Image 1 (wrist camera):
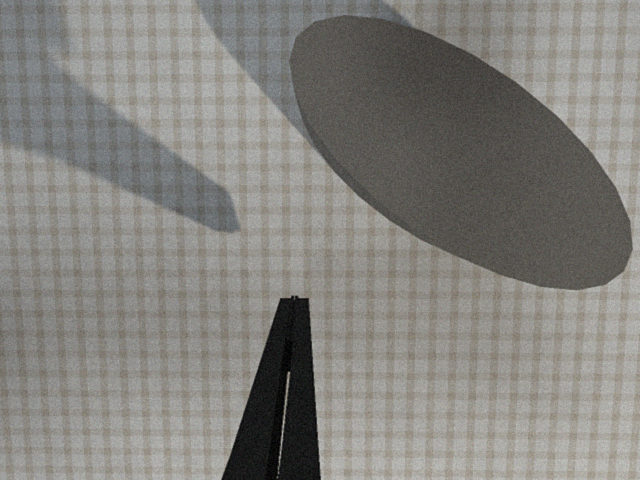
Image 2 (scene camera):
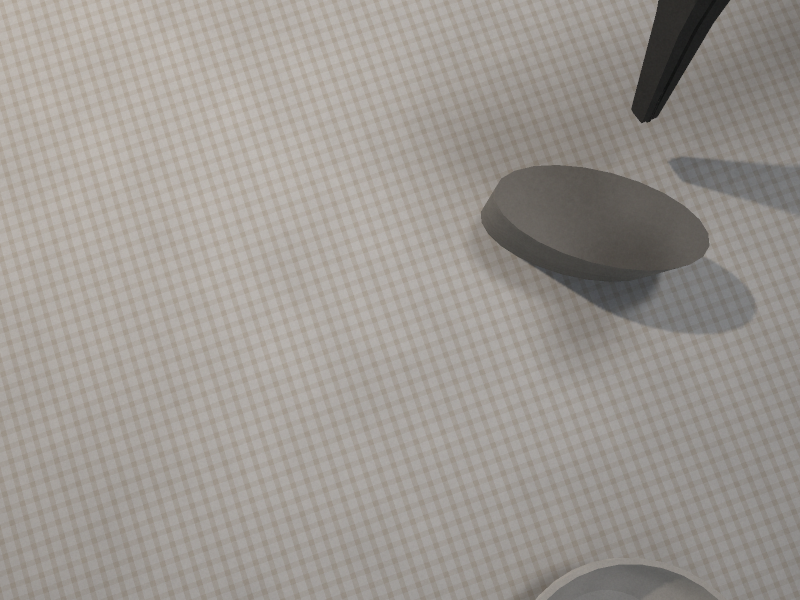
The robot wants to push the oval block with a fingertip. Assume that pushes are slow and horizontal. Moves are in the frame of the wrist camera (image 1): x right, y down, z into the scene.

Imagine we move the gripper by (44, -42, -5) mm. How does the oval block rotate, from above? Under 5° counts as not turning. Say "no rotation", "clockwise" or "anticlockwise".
no rotation

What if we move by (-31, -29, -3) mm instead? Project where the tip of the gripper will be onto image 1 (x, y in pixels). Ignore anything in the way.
(199, 219)

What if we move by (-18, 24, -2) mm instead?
(238, 385)
